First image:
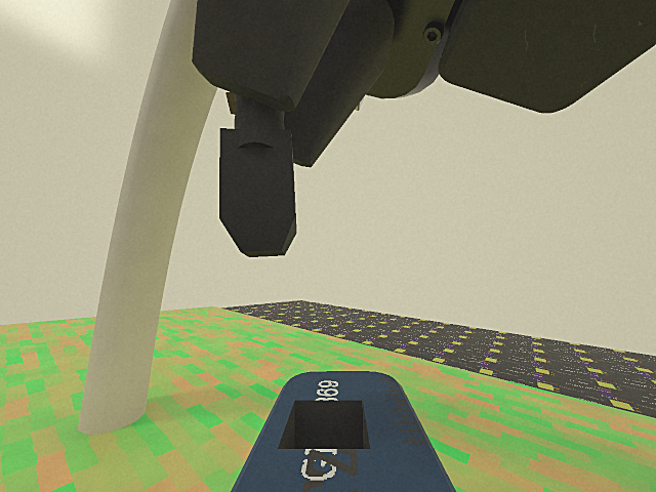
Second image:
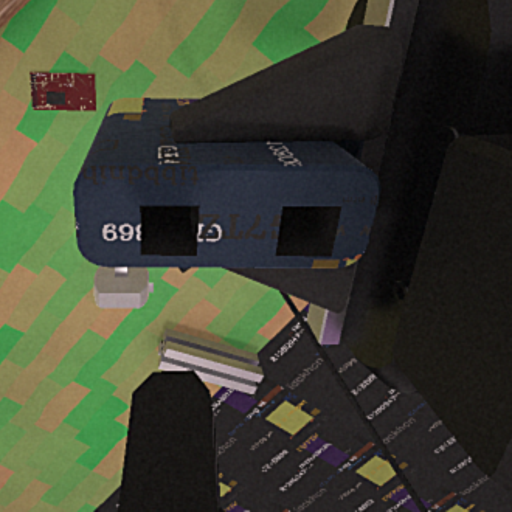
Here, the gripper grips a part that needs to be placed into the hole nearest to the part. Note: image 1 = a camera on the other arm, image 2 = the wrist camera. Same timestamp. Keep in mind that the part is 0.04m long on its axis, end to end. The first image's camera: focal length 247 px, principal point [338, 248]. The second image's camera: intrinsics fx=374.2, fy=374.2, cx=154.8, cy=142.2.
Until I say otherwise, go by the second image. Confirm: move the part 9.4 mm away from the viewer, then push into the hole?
Not yet. That move goes the wrong way. Tilt the part's tail end 5° to the right and 4° toward the viewer, pivoting on its tip. Turn it 9° clockwise, as seen from its tail end. Move the part 9.4 mm toward the viewer. Then push it straight in.
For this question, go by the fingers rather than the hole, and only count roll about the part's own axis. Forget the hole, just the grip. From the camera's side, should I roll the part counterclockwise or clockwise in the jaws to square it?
clockwise
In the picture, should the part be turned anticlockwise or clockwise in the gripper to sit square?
clockwise
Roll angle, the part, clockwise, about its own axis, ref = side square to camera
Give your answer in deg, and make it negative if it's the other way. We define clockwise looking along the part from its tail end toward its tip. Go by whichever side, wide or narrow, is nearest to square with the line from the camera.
-8
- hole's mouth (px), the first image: [326, 420]
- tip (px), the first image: [264, 253]
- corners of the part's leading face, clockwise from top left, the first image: [240, 252], [281, 250], [284, 255], [249, 257]
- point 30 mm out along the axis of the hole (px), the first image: [326, 215]
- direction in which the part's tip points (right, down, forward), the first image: [0.07, 0.98, -0.16]
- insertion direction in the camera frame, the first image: [0.01, 1.00, -0.09]
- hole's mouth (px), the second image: [169, 231]
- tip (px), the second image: [176, 384]
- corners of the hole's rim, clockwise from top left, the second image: [139, 205], [199, 205], [196, 255], [140, 255]
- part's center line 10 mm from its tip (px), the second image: [174, 468]
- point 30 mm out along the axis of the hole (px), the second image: [179, 374]
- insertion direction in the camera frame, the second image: [0.00, -0.34, 0.94]
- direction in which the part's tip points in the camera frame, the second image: [0.07, -0.40, 0.91]
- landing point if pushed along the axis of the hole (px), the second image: [169, 271]
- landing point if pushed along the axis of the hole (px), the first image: [261, 421]
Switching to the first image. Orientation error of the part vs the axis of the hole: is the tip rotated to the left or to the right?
right
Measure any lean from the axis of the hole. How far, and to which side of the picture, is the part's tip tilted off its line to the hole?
3° to the right
